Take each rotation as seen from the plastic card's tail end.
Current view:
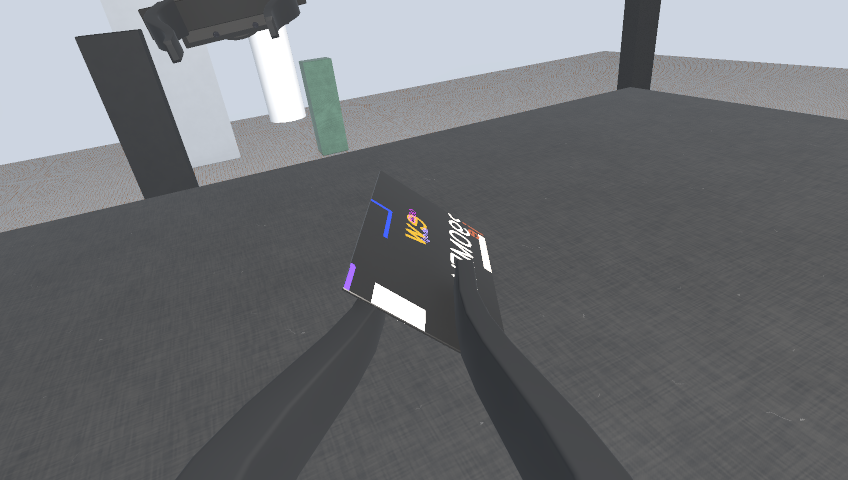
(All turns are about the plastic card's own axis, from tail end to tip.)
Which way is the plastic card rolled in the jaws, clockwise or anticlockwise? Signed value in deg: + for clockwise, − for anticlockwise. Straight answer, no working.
31.5
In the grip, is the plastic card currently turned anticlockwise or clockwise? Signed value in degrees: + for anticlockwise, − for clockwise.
-31.5
